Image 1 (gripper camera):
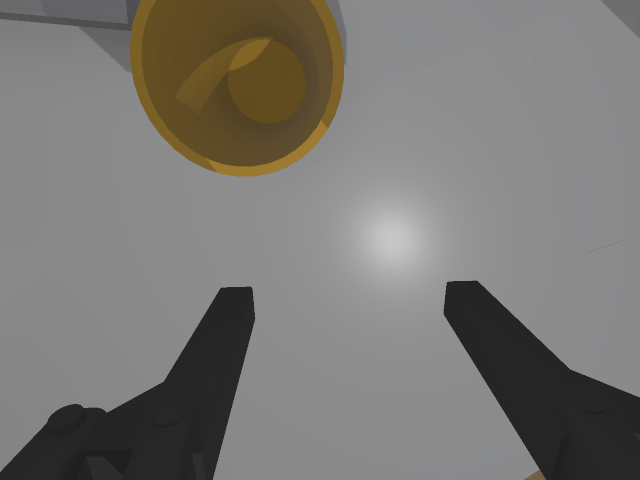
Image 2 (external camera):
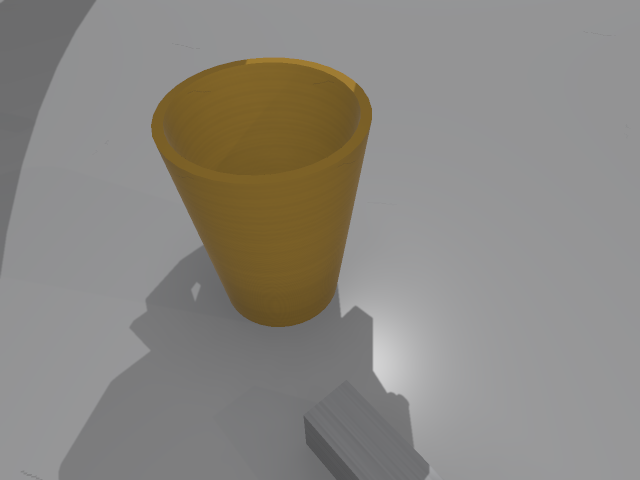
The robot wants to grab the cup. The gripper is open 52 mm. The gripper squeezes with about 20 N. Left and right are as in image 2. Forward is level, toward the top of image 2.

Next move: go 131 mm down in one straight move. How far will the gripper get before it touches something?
About 125 mm
